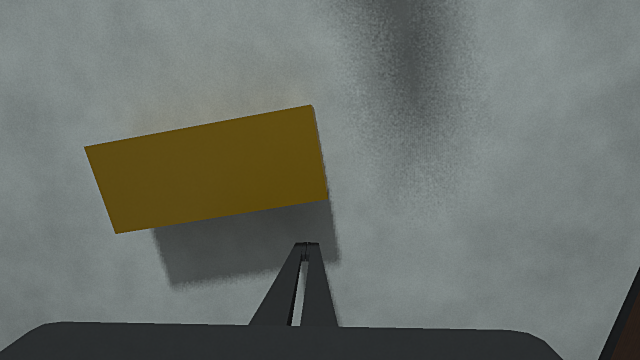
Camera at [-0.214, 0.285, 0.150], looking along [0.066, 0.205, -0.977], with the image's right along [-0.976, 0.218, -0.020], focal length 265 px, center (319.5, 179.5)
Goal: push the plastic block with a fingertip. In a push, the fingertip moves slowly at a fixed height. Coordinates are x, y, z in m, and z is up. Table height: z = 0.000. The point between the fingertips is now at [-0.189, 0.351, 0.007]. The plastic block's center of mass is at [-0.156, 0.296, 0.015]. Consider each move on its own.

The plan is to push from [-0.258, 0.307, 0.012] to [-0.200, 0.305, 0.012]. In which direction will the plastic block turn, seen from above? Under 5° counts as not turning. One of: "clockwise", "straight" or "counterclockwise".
straight

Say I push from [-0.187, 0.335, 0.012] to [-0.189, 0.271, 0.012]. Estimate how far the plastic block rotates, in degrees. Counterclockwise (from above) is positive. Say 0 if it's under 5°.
42

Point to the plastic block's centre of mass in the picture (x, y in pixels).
[220, 167]

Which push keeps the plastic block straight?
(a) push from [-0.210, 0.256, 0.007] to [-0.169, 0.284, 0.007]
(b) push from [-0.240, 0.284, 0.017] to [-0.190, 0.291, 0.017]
(b)

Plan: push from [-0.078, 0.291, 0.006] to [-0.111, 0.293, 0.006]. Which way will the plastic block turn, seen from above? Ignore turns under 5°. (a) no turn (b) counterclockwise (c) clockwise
a

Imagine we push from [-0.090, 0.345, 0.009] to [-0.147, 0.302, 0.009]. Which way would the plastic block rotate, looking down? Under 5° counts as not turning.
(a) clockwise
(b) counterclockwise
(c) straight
a

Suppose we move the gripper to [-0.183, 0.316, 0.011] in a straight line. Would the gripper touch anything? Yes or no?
Yes

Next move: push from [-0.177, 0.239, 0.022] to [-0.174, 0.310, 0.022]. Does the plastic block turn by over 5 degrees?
Yes

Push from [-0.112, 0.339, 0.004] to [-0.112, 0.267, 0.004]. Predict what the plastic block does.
It slides, and turns clockwise by about 40° (seen from above).

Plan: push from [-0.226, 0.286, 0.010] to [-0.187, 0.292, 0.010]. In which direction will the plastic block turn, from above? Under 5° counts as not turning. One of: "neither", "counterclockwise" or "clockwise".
neither
